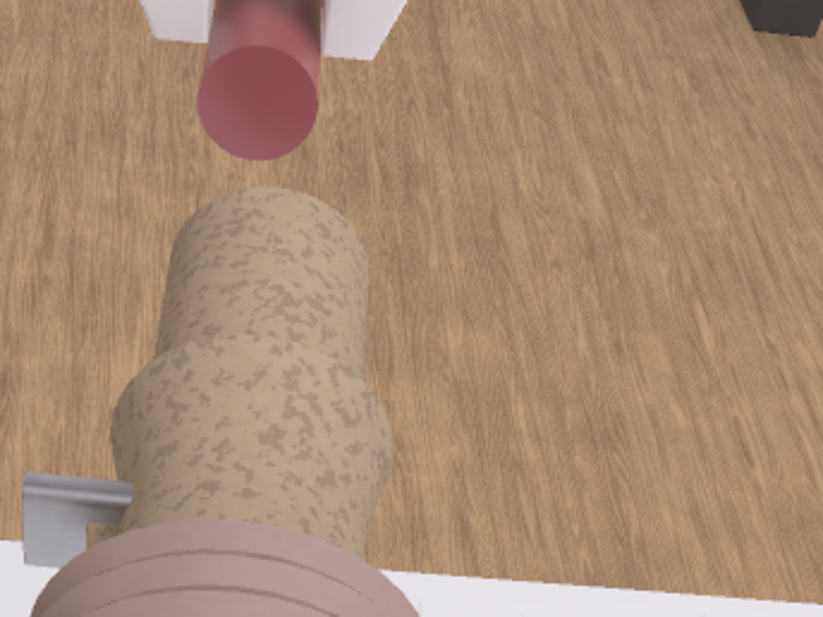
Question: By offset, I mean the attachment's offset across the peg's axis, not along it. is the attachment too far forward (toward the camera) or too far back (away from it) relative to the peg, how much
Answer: too far back, 4.7 mm
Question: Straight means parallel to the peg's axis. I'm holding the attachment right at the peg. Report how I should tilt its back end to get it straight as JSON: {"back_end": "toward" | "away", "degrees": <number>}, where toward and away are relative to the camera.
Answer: {"back_end": "toward", "degrees": 7}
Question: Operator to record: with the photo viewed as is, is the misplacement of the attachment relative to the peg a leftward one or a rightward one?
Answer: Rightward
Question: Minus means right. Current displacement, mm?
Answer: -2.5 mm
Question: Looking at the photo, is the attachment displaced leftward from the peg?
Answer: No
